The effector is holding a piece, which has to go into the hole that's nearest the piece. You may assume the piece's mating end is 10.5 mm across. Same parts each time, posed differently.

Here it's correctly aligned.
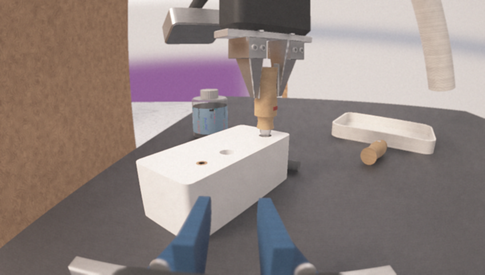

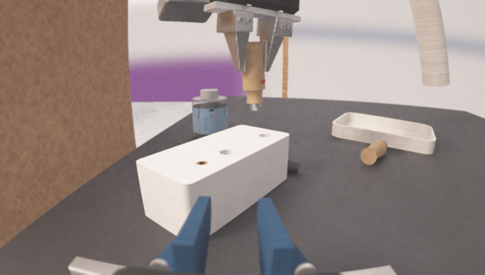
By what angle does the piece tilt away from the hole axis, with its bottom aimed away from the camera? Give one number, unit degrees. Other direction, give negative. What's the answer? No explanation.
-0.9
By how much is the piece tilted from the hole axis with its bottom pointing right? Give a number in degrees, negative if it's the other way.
3.8
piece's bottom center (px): [255, 109]
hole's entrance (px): [265, 135]
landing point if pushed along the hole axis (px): [255, 133]
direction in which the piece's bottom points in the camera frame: [0.07, 0.96, 0.27]

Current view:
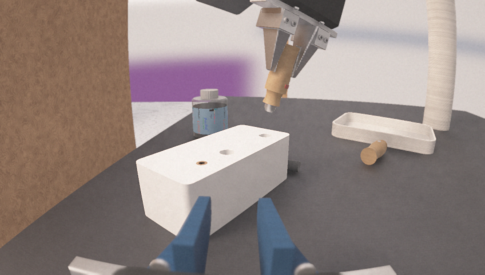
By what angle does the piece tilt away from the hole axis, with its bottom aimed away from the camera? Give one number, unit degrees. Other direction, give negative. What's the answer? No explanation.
-1.9
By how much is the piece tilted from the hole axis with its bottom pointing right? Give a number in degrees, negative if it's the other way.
-15.9
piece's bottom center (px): [268, 111]
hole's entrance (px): [265, 135]
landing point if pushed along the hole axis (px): [268, 134]
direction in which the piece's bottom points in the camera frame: [-0.27, 0.92, 0.28]

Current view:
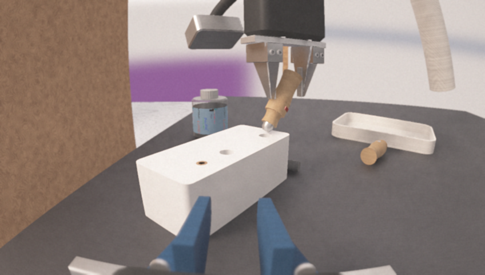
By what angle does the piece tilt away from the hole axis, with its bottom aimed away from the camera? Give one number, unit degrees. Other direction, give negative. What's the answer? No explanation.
-24.7
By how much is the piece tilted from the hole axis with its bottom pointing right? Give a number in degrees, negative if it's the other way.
-25.0
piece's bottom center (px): [265, 130]
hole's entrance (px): [265, 135]
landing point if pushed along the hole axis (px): [265, 133]
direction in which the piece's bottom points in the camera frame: [-0.45, 0.89, -0.08]

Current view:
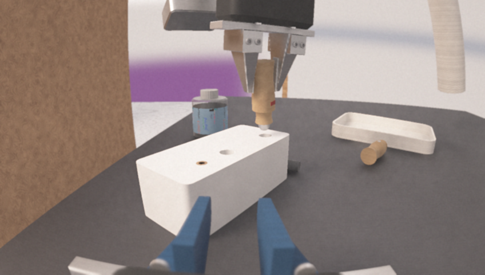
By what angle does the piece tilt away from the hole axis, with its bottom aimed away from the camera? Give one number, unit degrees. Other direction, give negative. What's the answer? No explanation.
8.2
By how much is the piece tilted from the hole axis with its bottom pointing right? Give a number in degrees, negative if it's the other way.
2.3
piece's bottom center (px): [264, 129]
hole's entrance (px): [265, 135]
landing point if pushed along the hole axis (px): [264, 135]
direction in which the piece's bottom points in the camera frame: [0.06, 0.90, 0.42]

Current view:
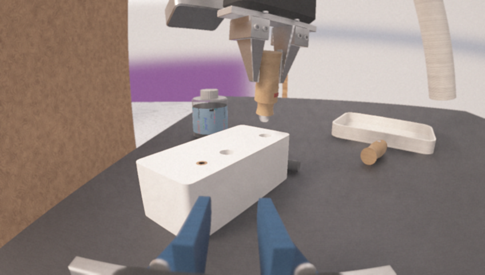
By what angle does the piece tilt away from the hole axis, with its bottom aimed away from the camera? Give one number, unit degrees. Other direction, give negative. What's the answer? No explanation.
8.2
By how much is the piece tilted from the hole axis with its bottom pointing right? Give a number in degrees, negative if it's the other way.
-3.8
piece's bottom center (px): [264, 120]
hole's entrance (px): [265, 135]
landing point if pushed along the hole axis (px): [263, 135]
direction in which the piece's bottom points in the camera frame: [-0.05, 0.90, 0.43]

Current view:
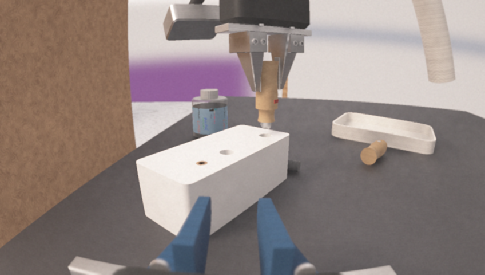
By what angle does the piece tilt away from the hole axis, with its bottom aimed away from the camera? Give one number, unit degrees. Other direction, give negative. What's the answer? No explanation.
0.0
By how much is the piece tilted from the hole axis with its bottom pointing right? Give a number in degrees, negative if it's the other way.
0.0
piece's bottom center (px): [266, 128]
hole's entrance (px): [265, 135]
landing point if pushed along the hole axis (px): [266, 134]
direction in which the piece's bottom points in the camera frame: [0.00, 0.96, 0.29]

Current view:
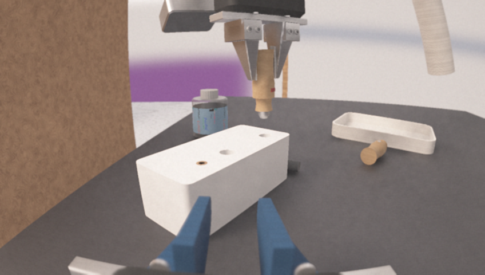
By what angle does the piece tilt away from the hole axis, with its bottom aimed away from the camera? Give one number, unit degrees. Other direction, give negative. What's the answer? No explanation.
1.3
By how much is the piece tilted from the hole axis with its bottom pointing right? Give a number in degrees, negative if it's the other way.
1.8
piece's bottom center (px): [264, 117]
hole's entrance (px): [265, 135]
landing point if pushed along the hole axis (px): [263, 134]
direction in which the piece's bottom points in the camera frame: [0.04, 0.95, 0.31]
